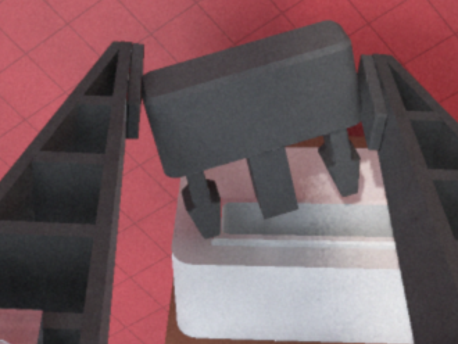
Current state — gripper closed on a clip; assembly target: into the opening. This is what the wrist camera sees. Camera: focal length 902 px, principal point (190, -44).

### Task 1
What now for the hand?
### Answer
Swing the clip's back end 10 degrees to the right, pivoting on its leading end. Turn it 15 degrees clockwise, as seen from its back end. Shift the clip 7.3 mm to the right and 0.8 mm away from the viewer. Then push it straight in.
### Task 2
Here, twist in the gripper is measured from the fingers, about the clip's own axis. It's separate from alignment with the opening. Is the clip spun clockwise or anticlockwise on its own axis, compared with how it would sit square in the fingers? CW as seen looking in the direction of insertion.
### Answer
Anticlockwise
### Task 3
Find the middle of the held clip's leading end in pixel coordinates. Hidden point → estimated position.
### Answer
(276, 203)
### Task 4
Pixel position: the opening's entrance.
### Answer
(312, 219)
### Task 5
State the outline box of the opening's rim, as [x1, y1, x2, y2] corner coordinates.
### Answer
[220, 202, 408, 237]
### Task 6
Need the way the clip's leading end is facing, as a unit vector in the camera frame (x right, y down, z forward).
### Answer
[0.22, 0.88, 0.43]
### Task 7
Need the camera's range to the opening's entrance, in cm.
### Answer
19.5 cm
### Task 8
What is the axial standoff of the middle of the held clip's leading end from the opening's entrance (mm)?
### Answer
4.6
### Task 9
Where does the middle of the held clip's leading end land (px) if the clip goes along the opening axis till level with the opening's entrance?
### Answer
(277, 220)
